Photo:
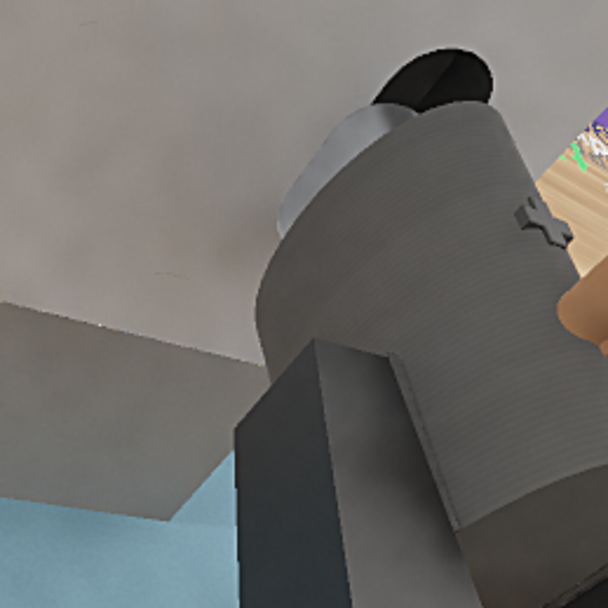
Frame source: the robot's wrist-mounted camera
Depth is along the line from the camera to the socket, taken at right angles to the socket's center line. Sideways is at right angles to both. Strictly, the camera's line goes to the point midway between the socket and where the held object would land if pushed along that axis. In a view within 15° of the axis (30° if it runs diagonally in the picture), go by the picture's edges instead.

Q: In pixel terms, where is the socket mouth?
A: [405, 137]
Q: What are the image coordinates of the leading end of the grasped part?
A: [349, 177]
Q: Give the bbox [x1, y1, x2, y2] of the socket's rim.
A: [323, 49, 492, 212]
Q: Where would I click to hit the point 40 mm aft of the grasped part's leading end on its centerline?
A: [467, 505]
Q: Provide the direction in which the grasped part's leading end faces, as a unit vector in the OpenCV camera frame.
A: [-0.17, -0.84, 0.51]
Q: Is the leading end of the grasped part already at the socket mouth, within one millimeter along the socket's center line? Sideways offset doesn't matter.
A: yes
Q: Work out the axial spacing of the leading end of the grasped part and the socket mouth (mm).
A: 0.1 mm
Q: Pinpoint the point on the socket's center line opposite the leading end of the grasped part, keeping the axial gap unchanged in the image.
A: [406, 138]
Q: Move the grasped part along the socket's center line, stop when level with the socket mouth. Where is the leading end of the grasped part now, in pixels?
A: [348, 176]
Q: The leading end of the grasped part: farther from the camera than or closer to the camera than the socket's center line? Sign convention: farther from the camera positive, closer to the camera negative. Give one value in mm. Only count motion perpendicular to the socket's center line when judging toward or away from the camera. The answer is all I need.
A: 1.6
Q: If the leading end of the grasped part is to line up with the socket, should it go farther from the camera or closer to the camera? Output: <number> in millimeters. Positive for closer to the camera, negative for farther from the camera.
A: 1.6
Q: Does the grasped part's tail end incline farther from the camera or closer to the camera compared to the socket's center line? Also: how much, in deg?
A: 0°
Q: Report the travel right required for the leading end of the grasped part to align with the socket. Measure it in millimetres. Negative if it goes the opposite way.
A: 6.6
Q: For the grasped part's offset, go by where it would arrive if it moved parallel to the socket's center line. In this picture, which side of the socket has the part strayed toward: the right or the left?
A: It has strayed toward the left.
